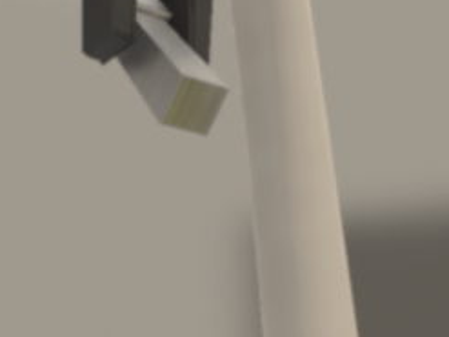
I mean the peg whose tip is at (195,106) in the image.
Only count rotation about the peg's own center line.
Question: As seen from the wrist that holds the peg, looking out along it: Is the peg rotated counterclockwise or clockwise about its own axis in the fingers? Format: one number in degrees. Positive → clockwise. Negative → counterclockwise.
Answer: 4
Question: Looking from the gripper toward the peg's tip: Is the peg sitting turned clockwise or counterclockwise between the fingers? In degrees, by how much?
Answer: Clockwise, 4°
